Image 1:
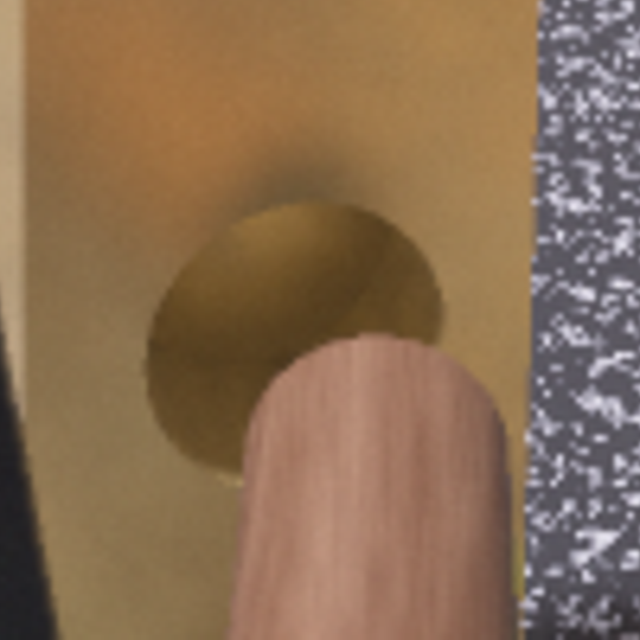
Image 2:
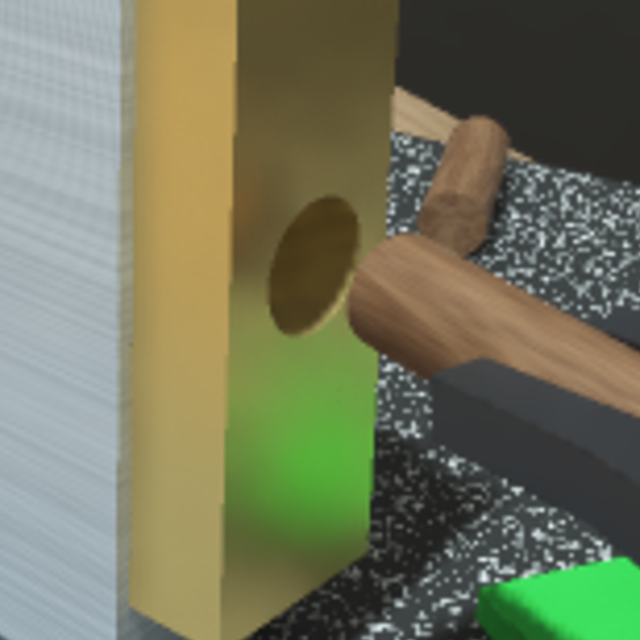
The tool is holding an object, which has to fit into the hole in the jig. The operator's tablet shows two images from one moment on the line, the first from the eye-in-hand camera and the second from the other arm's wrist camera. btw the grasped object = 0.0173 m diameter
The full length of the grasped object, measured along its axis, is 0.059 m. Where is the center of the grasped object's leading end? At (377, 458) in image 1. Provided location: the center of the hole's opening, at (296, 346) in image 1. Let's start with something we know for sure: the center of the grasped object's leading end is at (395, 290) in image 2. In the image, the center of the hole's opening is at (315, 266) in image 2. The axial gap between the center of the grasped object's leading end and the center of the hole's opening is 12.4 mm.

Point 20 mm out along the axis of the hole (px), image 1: (367, 529)
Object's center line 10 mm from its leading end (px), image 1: (375, 560)
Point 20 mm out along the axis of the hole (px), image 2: (429, 308)
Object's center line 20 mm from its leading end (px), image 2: (489, 345)
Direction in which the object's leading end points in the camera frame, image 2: [-0.60, -0.27, 0.75]
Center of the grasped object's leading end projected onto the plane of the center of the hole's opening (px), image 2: (326, 265)
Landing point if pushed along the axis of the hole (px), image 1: (333, 349)
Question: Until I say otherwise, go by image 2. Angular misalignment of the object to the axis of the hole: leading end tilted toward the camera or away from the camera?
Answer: Away
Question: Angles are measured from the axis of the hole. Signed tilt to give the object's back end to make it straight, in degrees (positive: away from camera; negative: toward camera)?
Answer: +13°
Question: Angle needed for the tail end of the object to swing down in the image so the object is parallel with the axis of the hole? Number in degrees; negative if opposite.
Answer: -8
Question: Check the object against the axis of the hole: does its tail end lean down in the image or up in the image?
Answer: Down
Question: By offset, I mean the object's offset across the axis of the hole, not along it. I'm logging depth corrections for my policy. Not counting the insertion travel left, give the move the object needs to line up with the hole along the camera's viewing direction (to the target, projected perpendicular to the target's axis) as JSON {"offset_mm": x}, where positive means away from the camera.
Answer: {"offset_mm": -2.5}
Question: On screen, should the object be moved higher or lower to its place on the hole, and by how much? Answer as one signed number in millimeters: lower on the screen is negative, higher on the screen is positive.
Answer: -0.8 mm
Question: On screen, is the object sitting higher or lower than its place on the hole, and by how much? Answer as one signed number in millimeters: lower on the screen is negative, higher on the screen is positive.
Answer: +0.8 mm
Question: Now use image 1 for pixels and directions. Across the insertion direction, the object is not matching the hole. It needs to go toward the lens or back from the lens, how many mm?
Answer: Toward the lens, 1.4 mm.
